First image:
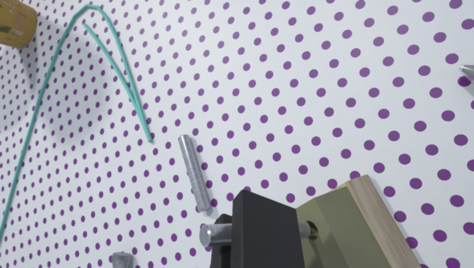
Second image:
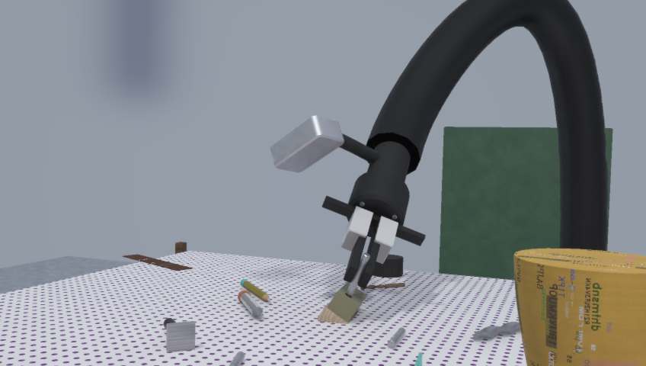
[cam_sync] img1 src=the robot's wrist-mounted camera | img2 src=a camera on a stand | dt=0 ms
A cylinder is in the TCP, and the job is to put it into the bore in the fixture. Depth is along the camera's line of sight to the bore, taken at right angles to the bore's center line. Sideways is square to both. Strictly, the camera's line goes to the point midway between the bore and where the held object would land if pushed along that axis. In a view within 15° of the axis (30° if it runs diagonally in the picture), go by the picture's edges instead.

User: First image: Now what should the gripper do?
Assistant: Tilt the cylinder's rear end 13° toward the bottom of the picture and 8° to the far side, pivoting on its tip. Shift the cylinder 1.1 mm toward the bottom of the picture. Then push it straight in.
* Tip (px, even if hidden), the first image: [304, 229]
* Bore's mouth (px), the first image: [310, 230]
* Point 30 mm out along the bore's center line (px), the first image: [245, 258]
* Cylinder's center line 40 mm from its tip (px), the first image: [212, 235]
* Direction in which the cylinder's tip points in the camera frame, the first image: [0.82, 0.12, 0.56]
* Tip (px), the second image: [349, 293]
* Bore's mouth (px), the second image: [348, 295]
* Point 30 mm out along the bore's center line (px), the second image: [366, 269]
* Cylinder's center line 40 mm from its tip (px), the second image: [365, 257]
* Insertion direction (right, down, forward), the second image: [-0.54, 0.83, 0.16]
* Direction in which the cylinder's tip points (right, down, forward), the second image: [-0.35, 0.87, 0.34]
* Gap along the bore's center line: 2.4 mm
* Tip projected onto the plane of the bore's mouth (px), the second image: [348, 295]
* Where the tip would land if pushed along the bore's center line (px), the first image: [309, 227]
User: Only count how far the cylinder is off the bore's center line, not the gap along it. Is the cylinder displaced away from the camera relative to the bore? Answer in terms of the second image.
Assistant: No
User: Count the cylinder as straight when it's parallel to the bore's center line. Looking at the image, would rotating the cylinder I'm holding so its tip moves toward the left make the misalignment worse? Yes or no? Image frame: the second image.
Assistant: No
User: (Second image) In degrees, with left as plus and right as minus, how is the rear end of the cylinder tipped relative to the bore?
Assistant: +9°
